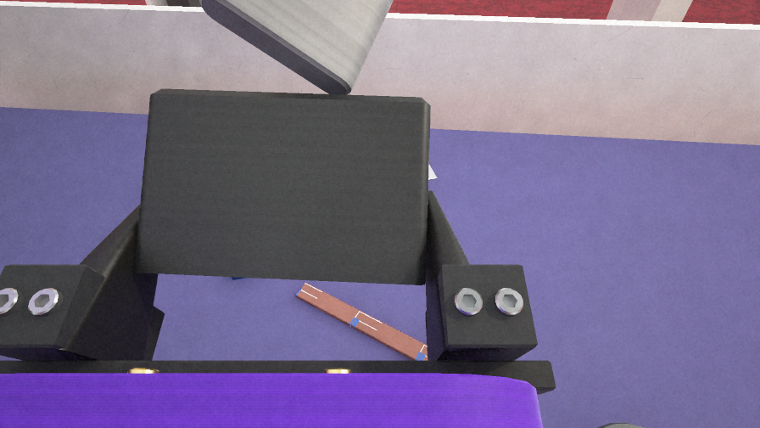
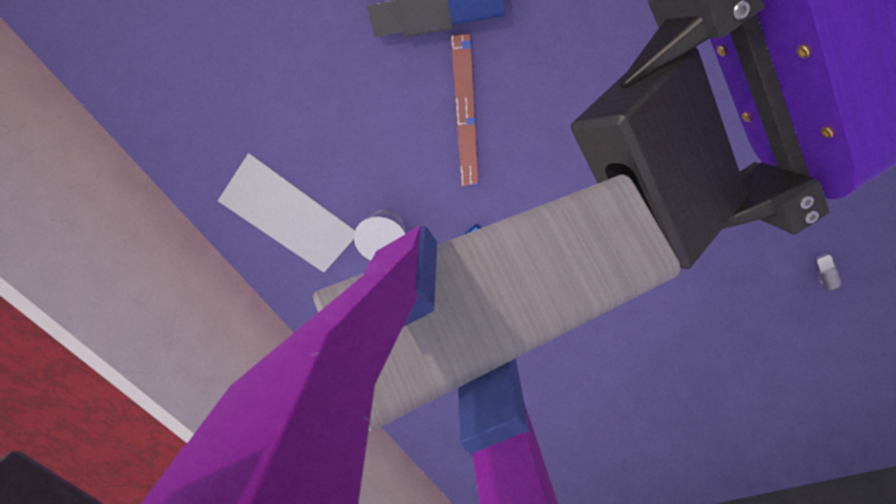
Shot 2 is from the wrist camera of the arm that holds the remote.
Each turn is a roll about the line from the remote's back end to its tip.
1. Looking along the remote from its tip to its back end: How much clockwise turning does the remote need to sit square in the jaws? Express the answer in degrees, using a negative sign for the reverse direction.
-31.2
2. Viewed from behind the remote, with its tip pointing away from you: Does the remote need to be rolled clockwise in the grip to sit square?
yes
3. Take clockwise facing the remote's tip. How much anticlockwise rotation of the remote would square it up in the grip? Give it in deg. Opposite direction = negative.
31.2
